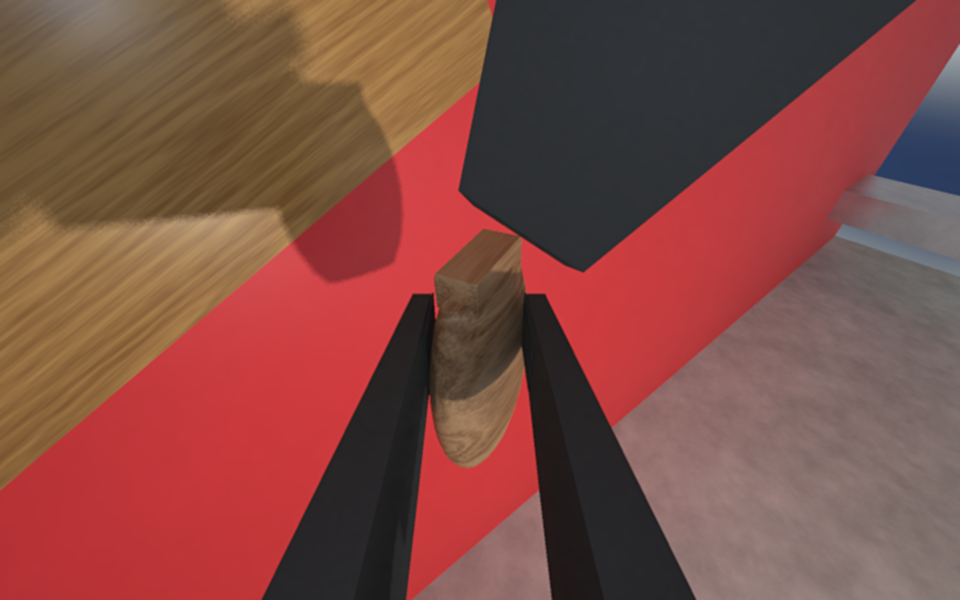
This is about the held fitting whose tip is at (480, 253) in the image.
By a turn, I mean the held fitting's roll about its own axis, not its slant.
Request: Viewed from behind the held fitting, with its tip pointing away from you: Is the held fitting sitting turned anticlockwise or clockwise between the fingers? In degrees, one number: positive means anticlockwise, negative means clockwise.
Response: 28
